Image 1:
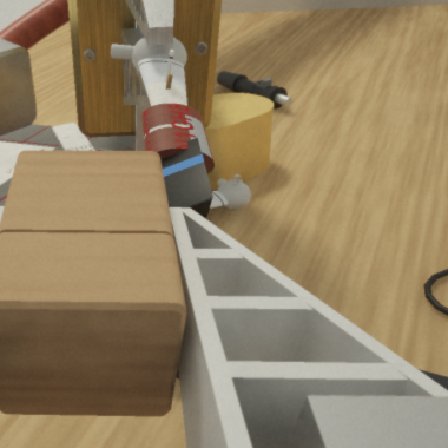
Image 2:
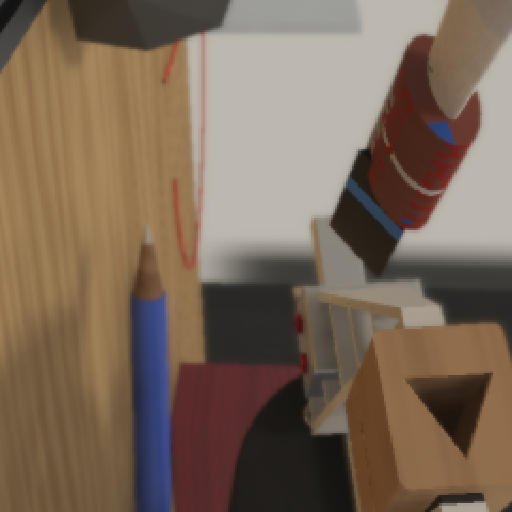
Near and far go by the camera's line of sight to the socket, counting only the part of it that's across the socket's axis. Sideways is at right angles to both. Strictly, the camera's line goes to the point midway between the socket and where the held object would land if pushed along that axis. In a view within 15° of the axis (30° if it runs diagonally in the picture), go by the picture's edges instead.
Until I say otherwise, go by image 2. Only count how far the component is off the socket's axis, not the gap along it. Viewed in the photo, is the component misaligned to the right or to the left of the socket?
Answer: Left

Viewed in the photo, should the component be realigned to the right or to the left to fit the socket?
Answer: Right

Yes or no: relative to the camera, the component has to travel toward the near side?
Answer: Yes

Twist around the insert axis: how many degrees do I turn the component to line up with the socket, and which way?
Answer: 5°, clockwise

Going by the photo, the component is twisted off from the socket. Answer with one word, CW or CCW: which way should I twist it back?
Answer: CW

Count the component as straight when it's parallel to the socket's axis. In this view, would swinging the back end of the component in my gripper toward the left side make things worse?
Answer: No

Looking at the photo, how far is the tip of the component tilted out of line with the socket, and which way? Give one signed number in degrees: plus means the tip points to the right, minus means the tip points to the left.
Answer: -3°

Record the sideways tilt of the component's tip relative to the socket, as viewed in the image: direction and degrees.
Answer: Left, 3°
